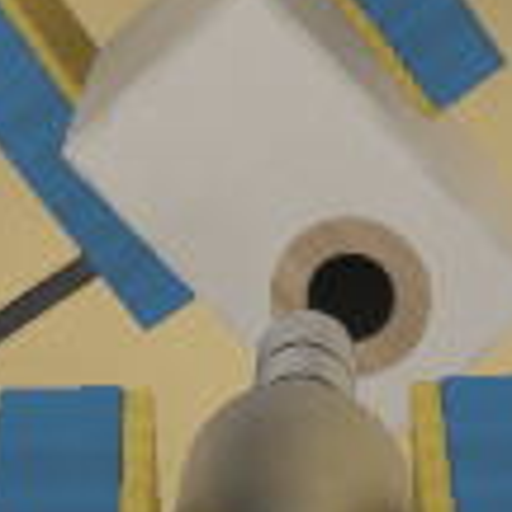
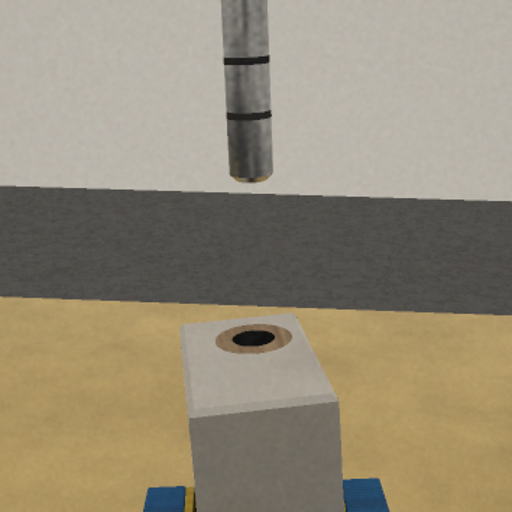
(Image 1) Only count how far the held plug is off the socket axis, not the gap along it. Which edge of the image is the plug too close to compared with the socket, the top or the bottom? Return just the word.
top

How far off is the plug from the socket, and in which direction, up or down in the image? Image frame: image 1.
3 mm up

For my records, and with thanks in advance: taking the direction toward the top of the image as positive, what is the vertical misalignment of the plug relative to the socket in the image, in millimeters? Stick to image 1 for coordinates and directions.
+3 mm

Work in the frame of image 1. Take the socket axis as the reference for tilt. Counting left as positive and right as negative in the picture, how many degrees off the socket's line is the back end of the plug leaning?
2°

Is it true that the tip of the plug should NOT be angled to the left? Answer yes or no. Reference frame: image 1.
no

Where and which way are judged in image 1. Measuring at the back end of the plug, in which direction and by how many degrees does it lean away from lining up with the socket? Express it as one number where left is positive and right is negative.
+2°

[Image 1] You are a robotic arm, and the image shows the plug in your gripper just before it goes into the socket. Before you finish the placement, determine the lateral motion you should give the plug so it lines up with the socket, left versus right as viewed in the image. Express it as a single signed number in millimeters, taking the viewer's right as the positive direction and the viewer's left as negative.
+4 mm

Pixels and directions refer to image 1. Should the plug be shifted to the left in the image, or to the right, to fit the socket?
It should be shifted to the right.

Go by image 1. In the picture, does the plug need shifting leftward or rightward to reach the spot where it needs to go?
It needs shifting rightward.
